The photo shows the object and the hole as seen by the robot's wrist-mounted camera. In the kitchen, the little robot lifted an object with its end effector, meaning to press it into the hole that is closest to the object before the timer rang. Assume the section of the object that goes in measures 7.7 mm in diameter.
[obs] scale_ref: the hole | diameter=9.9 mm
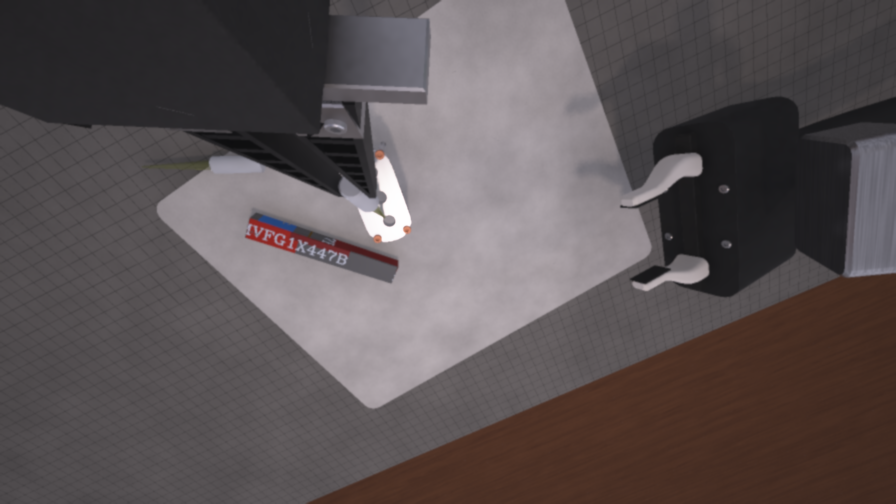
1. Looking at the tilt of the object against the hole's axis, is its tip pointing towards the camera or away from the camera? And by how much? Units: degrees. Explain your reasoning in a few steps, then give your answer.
Tip at (384, 217)
50 mm back along its center line: (368, 202)
If it were straight, that would be at (381, 244)
The difference has a component of 36.7 px towards the camera
At about 1.58 px/mm, that's 36.7 / 1.58 = 23.2 mm
Its tail end leans asin(23.2 / 50) = 28° that way, so its tip points away from the camera
Answer: 28° away
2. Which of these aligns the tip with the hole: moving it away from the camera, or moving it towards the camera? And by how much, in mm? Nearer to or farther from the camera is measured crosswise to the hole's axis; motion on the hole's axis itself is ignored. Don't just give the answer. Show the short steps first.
Tip at (384, 217), hole at (389, 221)
Gap along the axis ≈ 0.5 mm
Pushed straight in, it lands at (384, 217)
Its miss has a component of 3.3 px towards the camera
Scale that way ≈ 1.29 px/mm
Offset = 3.3 / 1.29 = 2.6 mm
Answer: 2.6 mm away
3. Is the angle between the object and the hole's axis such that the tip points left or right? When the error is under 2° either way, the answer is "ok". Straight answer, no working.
Right
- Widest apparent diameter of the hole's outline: 14 px
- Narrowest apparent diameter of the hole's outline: 13 px
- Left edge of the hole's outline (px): (382, 220)
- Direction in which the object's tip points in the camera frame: [0.01, 0.08, 1.00]
